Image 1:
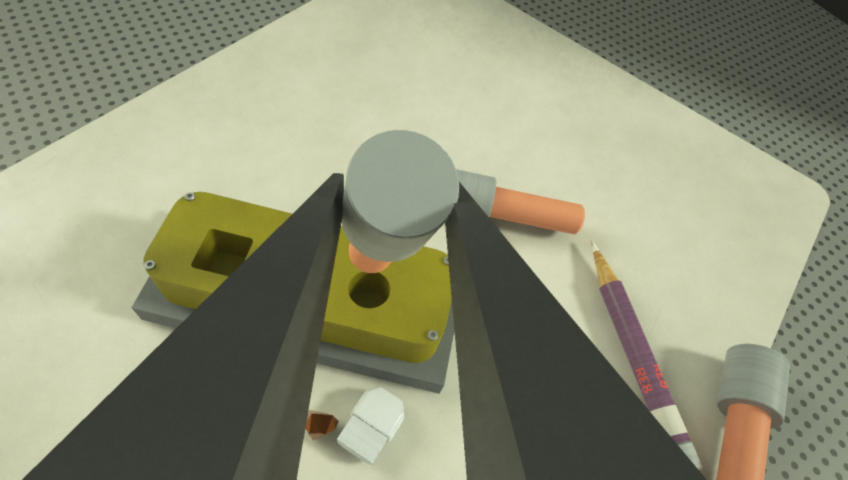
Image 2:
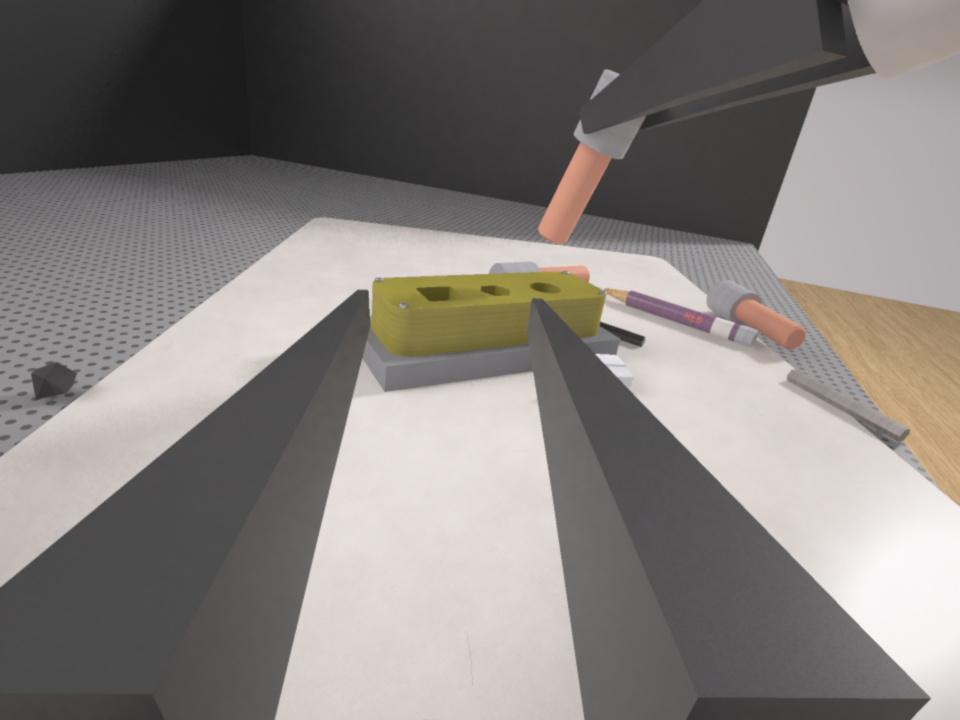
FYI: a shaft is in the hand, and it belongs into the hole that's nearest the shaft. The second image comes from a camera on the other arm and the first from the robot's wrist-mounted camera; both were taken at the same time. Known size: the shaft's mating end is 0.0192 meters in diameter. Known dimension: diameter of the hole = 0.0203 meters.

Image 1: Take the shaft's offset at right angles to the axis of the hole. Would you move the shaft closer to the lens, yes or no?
Yes

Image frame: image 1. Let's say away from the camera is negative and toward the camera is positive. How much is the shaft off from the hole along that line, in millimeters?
-2.0 mm

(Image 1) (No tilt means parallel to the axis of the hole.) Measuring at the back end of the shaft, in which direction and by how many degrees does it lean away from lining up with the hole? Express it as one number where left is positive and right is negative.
-4°

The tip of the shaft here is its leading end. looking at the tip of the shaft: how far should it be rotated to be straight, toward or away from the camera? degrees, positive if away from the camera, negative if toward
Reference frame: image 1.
-18°

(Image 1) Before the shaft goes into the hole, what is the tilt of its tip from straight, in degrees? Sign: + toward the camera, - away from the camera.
-18°

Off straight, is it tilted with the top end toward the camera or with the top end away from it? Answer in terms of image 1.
Top toward

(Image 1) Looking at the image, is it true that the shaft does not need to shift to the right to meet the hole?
No

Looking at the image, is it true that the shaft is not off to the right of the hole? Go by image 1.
Yes

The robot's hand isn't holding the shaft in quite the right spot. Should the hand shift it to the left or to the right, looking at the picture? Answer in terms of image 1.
It should shift it to the right.
